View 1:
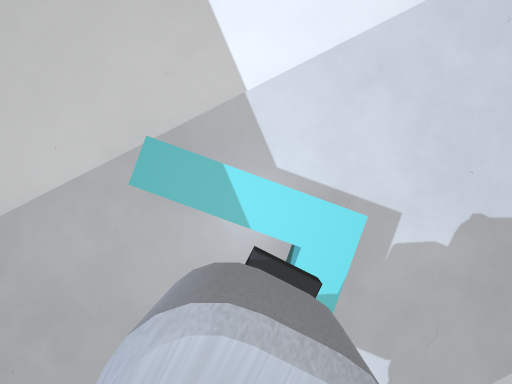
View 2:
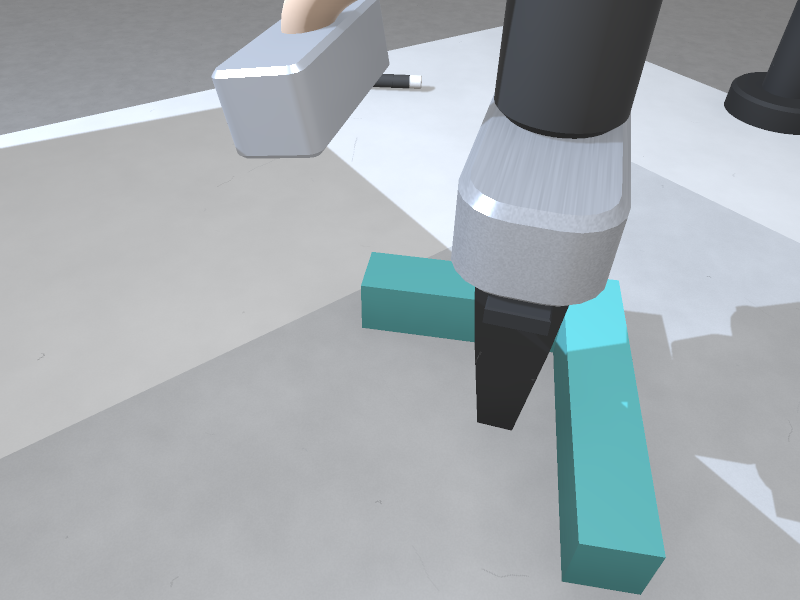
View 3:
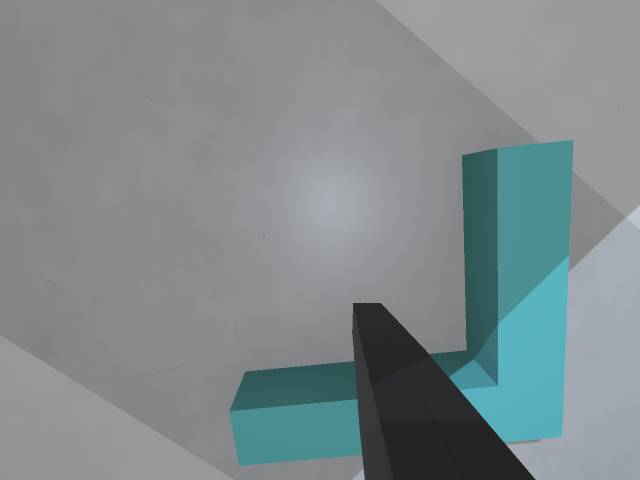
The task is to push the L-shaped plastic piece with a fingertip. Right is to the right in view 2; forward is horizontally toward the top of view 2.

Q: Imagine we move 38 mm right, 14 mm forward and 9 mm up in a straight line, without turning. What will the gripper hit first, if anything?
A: The L-shaped plastic piece
